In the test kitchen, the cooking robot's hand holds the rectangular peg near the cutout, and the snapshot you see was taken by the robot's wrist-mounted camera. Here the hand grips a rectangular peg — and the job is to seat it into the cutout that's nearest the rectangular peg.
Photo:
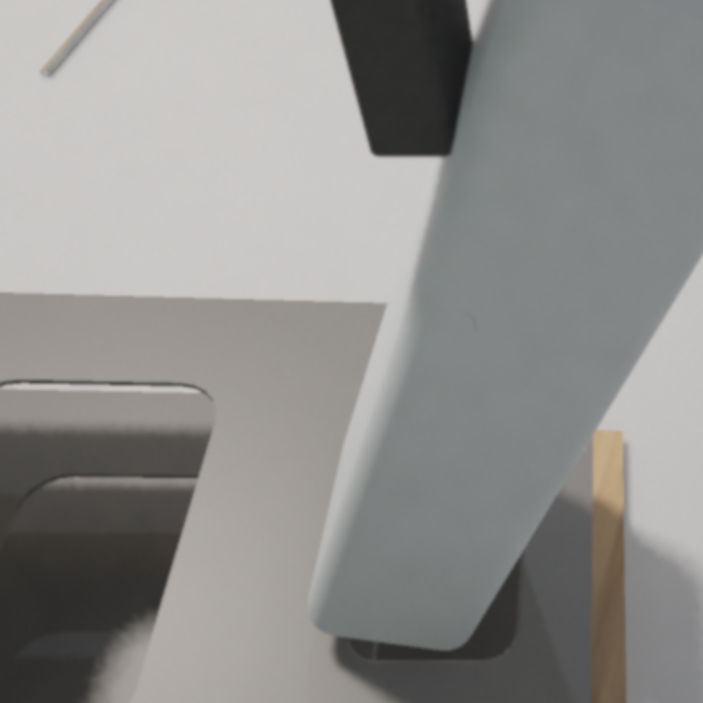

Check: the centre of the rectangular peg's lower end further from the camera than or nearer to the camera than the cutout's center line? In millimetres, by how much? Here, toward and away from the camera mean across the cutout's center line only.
1.6 mm further

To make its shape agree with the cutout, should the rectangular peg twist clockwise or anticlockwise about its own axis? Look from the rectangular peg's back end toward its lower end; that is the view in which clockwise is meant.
Anticlockwise

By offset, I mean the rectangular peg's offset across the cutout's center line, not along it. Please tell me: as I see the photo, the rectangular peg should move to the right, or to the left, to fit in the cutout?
To the right

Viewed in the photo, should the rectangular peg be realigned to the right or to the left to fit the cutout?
Right

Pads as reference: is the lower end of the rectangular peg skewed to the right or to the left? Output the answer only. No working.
Left

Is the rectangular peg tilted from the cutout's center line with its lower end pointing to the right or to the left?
Left

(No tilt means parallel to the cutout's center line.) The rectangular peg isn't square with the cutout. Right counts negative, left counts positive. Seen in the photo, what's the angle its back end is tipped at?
-14.4°

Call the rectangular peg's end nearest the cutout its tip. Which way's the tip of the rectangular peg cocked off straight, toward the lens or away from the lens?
Away

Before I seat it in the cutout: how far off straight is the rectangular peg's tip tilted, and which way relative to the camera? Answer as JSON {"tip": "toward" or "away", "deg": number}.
{"tip": "away", "deg": 4.2}

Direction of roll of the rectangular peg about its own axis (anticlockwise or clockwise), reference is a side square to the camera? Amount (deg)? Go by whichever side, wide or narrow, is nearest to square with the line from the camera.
13.2° anticlockwise

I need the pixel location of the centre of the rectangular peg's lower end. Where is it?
(407, 530)

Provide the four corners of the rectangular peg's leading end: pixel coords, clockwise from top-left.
(349, 419), (496, 445), (471, 654), (300, 631)

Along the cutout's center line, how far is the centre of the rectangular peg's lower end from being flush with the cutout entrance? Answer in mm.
5.4 mm

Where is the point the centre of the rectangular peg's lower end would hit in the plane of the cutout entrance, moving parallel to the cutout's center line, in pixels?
(409, 544)
